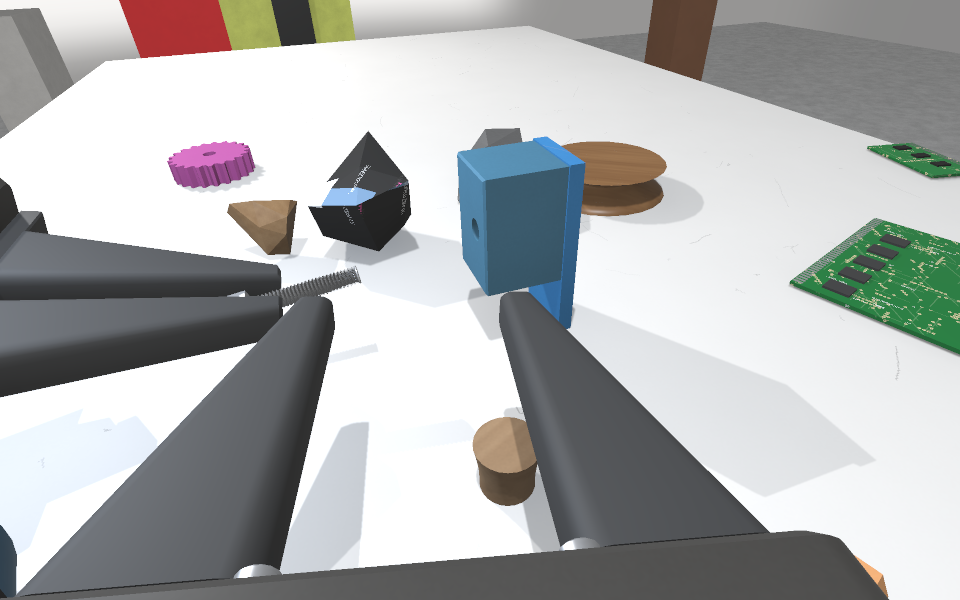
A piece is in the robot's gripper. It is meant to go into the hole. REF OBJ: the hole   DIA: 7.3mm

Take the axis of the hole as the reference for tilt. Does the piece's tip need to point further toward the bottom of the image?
Yes

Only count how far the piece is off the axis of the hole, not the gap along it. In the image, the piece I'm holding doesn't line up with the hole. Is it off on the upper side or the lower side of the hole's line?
lower

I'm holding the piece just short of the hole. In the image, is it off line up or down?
down

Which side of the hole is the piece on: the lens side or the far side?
the far side
